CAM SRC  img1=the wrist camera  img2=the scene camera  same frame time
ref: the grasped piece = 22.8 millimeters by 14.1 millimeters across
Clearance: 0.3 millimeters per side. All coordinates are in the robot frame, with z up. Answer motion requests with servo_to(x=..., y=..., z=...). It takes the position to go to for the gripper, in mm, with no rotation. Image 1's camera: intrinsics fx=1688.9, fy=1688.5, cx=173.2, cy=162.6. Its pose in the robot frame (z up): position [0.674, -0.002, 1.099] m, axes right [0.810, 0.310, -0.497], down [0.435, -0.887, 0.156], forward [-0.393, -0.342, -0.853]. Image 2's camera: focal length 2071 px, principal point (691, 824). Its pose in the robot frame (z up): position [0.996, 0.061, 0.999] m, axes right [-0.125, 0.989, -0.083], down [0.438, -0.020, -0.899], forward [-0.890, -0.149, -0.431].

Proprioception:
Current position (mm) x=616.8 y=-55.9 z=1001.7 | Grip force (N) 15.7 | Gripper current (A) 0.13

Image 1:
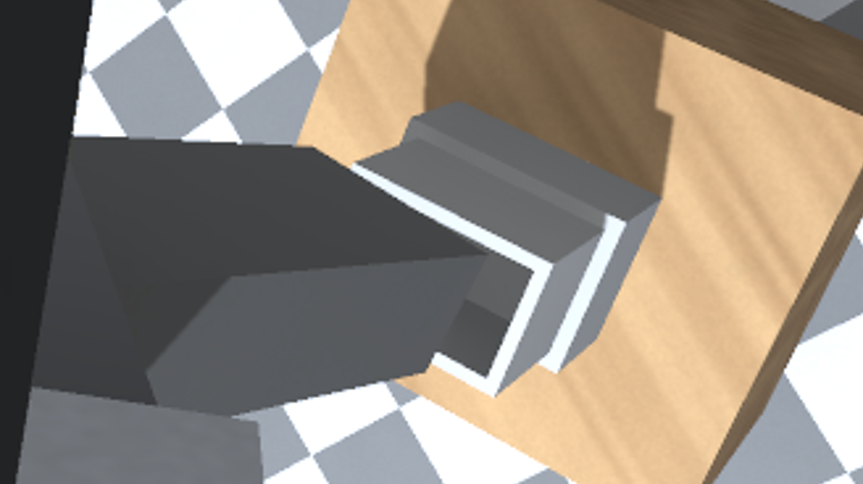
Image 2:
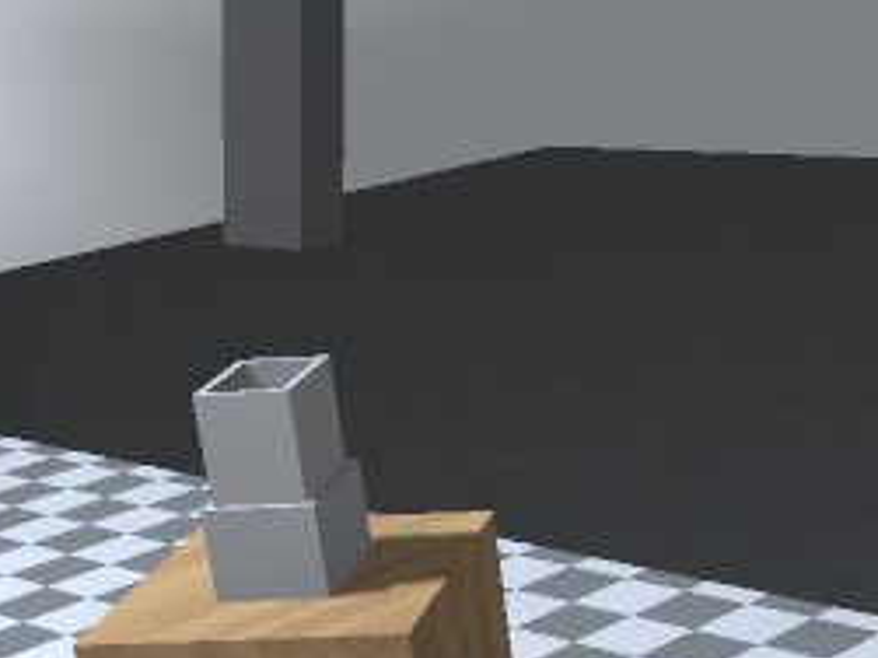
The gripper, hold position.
servo_to(x=616.8, y=-55.9, z=1001.7)
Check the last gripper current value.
0.13 A
